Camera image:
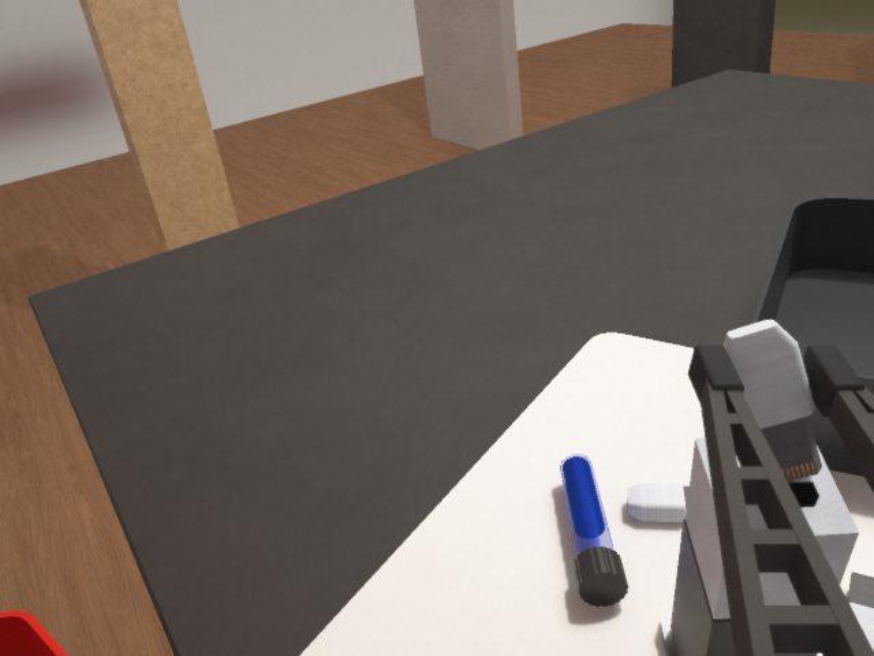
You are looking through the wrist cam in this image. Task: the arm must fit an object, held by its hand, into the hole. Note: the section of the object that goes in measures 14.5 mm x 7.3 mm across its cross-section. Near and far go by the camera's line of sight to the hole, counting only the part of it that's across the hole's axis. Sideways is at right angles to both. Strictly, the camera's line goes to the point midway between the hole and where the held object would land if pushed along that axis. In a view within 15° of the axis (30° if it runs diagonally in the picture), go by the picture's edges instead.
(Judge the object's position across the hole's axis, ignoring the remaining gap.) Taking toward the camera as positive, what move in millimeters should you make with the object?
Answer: 4.9 mm
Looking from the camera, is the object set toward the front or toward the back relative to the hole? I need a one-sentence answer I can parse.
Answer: It is set toward the back.
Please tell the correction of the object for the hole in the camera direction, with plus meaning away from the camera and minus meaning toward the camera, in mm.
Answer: -4.9 mm
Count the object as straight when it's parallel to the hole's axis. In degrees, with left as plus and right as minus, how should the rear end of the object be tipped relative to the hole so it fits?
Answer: -24°
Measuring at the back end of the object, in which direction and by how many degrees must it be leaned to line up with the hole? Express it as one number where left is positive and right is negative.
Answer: -24°
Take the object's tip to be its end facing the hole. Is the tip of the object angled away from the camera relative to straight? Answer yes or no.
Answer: no
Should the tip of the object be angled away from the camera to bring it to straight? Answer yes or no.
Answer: yes
